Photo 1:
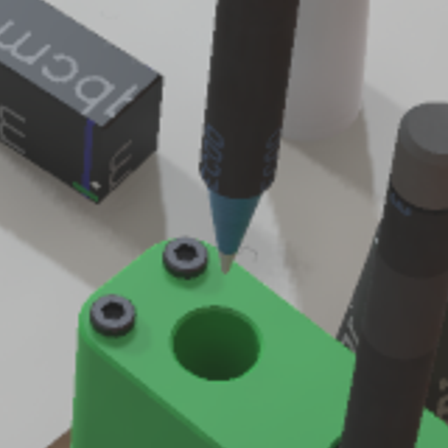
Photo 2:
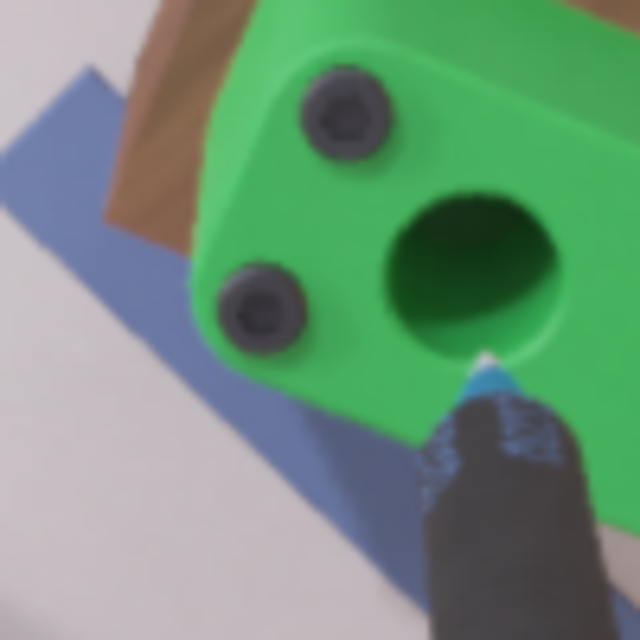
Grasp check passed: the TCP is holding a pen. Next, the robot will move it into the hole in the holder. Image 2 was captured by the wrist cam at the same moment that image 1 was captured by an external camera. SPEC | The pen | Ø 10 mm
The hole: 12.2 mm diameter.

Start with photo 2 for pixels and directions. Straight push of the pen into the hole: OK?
Yes. It's lined up and straight, so slide it straight in.
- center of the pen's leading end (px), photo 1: (225, 270)
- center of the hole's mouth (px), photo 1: (216, 343)
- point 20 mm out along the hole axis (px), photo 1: (227, 254)
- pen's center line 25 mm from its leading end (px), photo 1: (239, 151)
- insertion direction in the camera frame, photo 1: [-0.03, 0.59, 0.81]
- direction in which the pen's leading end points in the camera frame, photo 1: [-0.03, 0.59, 0.81]
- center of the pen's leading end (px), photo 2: (486, 362)
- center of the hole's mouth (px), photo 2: (475, 281)
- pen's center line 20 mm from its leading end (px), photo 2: (500, 463)
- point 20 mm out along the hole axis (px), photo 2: (488, 369)
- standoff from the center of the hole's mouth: 17.0 mm
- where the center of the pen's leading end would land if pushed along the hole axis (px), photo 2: (475, 287)
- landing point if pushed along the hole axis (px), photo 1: (216, 345)
